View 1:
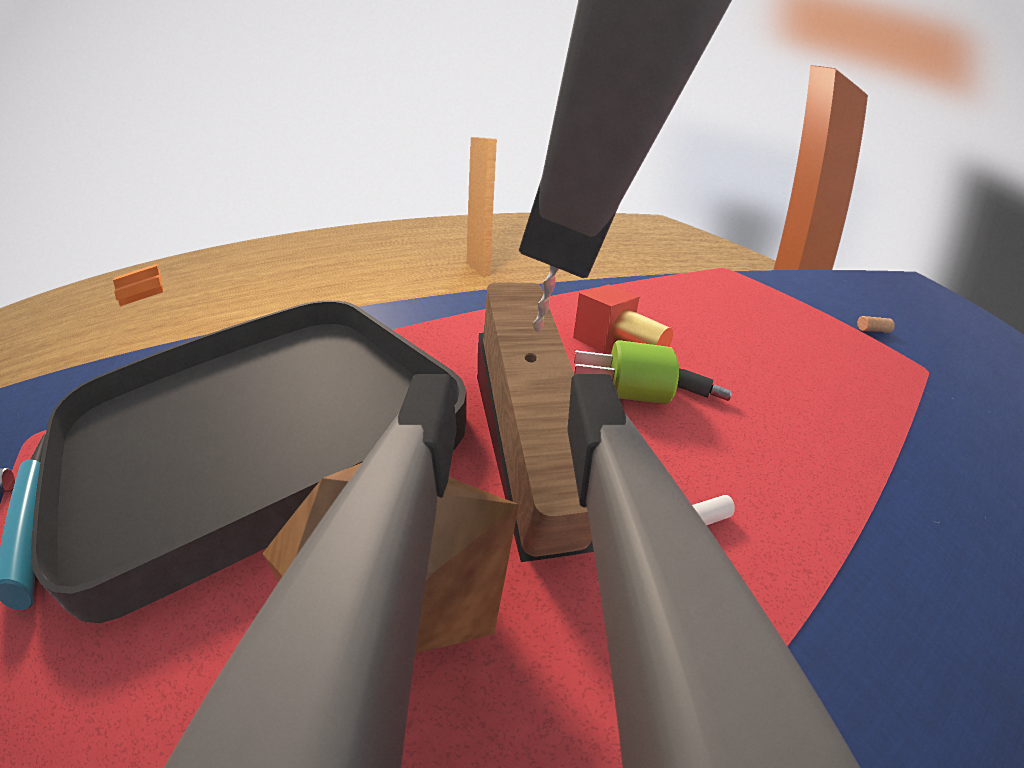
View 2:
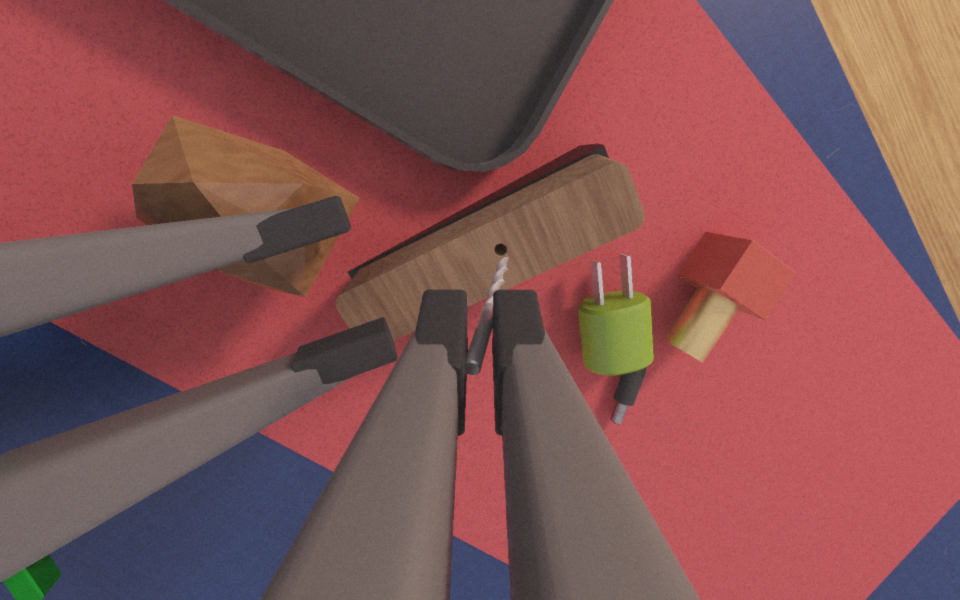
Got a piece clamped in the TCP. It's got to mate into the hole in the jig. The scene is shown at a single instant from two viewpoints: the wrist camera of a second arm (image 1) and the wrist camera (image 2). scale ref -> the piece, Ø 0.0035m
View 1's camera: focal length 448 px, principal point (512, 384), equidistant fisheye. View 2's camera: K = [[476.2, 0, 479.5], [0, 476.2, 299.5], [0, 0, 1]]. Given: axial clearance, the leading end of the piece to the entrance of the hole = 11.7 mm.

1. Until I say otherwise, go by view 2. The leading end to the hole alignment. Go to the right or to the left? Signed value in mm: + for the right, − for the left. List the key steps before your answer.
Leading end at (504, 261), hole at (500, 250)
Gap along the axis ≈ 11.7 mm
Pushed straight in, it lands at (502, 250)
Its miss has a component of 2.1 px to the right
Scale that way ≈ 3.2 px/mm
Offset = 2.1 / 3.2 = 0.7 mm
=> -0.7
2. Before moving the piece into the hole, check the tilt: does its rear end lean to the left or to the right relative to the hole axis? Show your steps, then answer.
Leading end at (504, 261)
50 mm back along its center line: (476, 354)
If it were straight, that would be at (516, 337)
The difference has a component of 43.4 px to the left
At about 5.11 px/mm, that's 43.4 / 5.11 = 8.5 mm
Its rear end leans asin(8.5 / 50) = 10° that way, so its leading end points to the right
=> left
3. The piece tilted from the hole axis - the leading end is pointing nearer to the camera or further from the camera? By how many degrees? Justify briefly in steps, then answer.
Leading end at (504, 261)
50 mm back along its center line: (476, 354)
If it were straight, that would be at (516, 337)
The difference has a component of 12.8 px further from the camera
At about 4.57 px/mm, that's 12.8 / 4.57 = 2.8 mm
Its rear end leans asin(2.8 / 50) = 3° that way, so its leading end points nearer to the camera
=> 3° nearer
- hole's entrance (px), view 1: (530, 357)
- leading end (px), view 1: (536, 329)
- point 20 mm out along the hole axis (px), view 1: (539, 308)
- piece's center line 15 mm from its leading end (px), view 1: (545, 295)
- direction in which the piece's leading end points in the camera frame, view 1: [-0.13, 0.55, 0.82]
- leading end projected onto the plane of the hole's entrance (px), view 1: (531, 356)
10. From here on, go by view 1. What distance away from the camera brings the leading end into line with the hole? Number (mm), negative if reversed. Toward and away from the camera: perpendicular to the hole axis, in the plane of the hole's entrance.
-0.7
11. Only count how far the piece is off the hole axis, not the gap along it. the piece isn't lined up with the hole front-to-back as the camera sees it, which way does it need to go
forward, toward the camera
